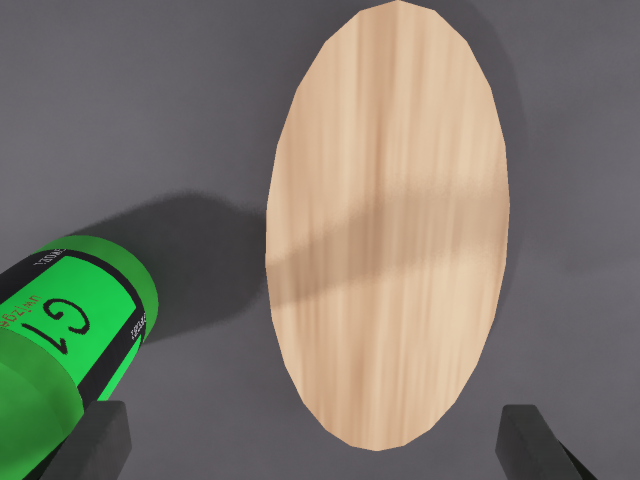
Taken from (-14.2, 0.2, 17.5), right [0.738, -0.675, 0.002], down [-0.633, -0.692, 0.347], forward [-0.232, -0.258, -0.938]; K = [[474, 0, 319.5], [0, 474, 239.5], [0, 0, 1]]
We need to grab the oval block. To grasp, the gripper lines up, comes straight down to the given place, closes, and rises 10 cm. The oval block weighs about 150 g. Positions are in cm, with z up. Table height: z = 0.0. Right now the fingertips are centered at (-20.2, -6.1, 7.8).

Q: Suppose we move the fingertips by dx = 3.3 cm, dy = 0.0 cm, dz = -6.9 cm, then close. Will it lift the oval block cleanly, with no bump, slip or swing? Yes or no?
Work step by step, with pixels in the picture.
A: Open fingertips: (255, 246) and (506, 249)
Their height above the table: 0.9 cm
Way in: clear.
The fingers overlap it by 1.4 cm from their tips.
Width at the pads: 8.2 cm
Once gripped, the pads press on it head-on.
Weight: about 150 g
Center of mass: (381, 252), 0.1 cm horizontally from the middle of where it's gripped
The pads can hold that.
Answer: Yes

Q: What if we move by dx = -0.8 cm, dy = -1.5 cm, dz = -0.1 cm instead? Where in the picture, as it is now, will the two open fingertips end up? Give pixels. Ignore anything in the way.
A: (155, 470) and (503, 473)

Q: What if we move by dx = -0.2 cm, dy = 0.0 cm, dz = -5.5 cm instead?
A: (181, 321) and (439, 324)

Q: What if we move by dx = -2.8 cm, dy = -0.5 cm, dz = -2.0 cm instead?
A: (109, 438) and (411, 441)
